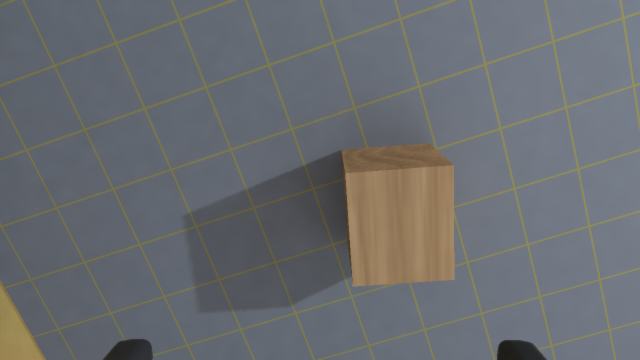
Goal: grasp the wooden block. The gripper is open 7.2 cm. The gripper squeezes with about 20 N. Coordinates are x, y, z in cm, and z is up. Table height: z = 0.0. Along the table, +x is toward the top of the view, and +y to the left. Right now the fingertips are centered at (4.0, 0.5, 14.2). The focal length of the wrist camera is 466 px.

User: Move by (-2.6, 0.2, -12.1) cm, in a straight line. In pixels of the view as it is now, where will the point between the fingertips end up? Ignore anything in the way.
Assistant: (319, 238)

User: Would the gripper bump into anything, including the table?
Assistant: Yes

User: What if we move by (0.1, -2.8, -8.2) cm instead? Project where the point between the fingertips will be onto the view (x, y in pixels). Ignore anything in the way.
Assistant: (398, 213)

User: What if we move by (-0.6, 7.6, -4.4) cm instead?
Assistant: (75, 277)

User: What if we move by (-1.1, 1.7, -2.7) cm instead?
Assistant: (261, 324)

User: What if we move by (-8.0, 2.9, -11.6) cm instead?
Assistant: (264, 344)

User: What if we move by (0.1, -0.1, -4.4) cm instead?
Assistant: (327, 256)
